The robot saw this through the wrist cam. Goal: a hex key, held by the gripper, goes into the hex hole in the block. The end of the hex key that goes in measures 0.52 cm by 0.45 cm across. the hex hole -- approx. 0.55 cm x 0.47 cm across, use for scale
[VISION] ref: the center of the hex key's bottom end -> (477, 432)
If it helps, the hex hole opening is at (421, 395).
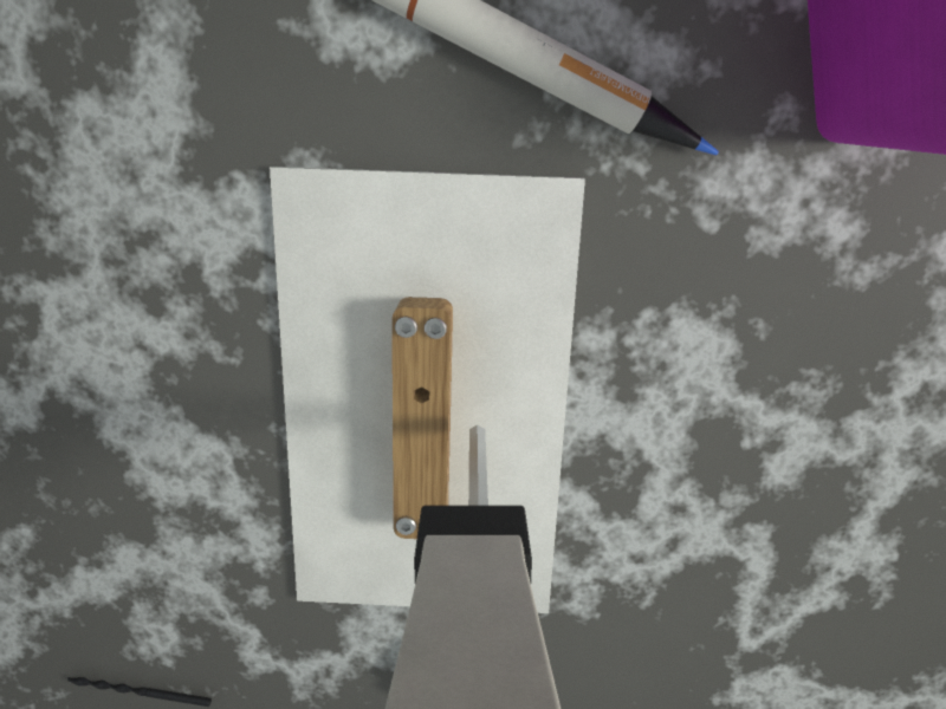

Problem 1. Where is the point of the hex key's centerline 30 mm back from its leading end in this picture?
(477, 481)

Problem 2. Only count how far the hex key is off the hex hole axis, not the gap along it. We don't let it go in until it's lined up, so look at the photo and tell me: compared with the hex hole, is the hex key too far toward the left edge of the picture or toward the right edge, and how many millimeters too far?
Toward the right edge, 17.8 mm

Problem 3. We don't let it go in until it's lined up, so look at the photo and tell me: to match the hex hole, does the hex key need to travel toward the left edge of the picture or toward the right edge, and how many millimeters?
Toward the left edge, 17.8 mm

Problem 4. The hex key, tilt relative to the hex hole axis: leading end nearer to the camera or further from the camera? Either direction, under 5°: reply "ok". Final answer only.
ok

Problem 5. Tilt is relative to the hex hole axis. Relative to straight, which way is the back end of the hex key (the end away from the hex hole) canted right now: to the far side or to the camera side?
Camera side

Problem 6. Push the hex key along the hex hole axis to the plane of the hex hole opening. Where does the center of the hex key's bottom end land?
(477, 422)

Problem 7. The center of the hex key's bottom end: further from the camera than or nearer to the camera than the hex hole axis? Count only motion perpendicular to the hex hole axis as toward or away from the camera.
Further

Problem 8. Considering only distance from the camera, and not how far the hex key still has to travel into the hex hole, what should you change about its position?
Move it closer to the camera

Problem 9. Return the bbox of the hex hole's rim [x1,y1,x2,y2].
[413, 387, 429, 403]

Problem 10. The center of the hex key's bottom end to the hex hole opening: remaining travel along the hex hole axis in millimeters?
6.6 mm
